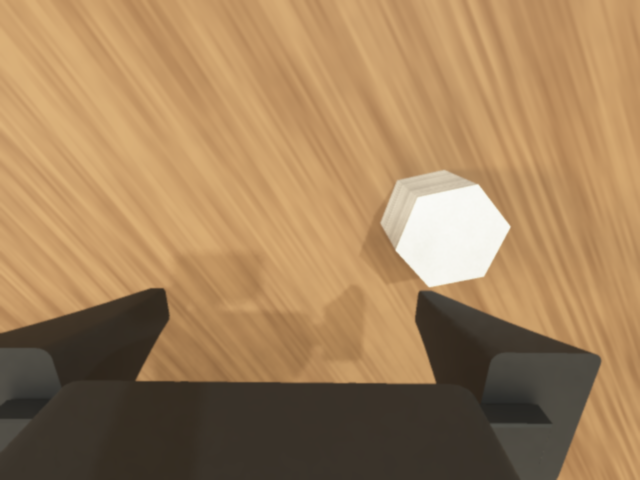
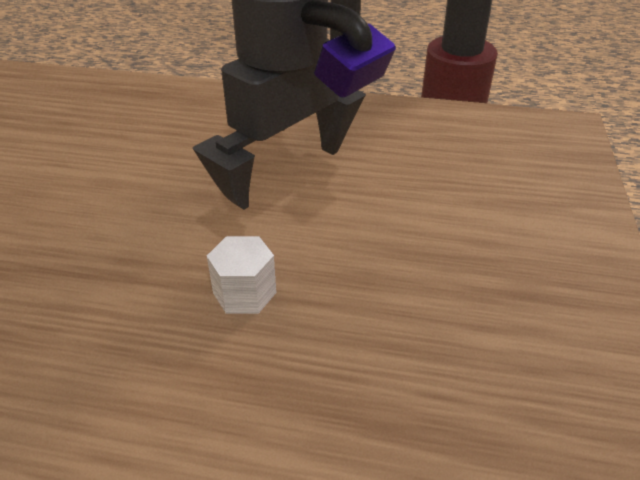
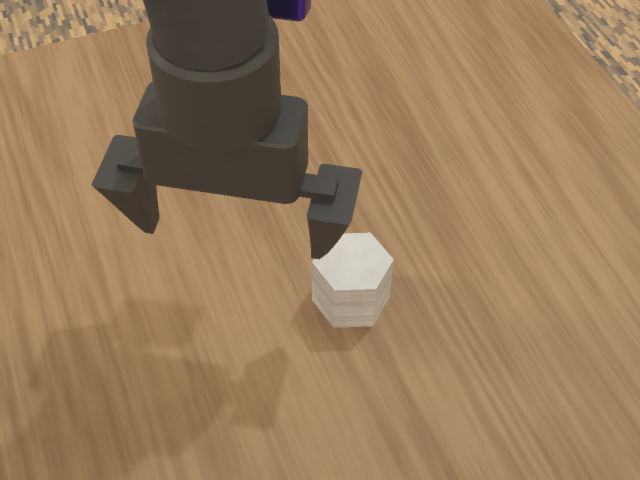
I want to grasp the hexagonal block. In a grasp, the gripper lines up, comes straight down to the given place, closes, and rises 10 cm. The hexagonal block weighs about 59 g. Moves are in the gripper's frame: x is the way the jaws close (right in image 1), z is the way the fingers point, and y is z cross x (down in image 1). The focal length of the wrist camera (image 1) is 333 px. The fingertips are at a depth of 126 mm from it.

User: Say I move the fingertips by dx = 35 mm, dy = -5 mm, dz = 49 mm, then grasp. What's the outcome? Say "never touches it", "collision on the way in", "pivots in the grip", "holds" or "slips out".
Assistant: collision on the way in

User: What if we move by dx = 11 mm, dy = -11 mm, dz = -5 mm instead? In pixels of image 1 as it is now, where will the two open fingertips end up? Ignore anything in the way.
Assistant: (189, 284) and (455, 287)

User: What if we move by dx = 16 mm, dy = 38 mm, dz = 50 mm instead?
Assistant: (244, 316) and (412, 317)

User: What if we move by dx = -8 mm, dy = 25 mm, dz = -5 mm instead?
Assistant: (150, 367) and (391, 369)

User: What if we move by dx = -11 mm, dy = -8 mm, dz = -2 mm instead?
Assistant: (133, 287) and (391, 289)
